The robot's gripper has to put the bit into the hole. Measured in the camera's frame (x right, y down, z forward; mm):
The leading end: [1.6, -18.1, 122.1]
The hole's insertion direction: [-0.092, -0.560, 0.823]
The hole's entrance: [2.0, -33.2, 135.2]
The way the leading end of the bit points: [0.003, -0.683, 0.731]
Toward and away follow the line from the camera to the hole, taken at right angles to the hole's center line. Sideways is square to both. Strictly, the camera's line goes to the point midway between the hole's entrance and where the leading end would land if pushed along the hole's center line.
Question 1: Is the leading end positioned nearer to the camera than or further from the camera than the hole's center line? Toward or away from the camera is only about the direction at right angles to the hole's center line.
further
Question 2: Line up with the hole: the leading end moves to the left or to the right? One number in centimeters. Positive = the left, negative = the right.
-0.3
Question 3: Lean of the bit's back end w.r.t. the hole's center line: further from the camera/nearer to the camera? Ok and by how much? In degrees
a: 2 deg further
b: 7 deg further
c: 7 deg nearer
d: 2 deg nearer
b
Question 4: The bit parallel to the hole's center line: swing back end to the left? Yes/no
no
